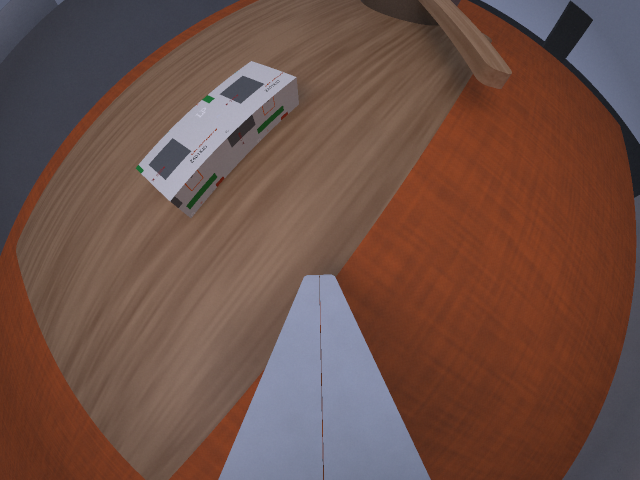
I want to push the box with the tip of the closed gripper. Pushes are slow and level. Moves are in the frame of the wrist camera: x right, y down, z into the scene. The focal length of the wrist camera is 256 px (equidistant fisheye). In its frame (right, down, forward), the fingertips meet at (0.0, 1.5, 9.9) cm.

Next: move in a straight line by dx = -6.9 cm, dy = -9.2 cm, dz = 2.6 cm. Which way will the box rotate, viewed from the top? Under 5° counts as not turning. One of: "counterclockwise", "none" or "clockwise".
clockwise

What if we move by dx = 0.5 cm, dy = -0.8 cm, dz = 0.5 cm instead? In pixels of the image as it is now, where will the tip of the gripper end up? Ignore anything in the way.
(332, 257)
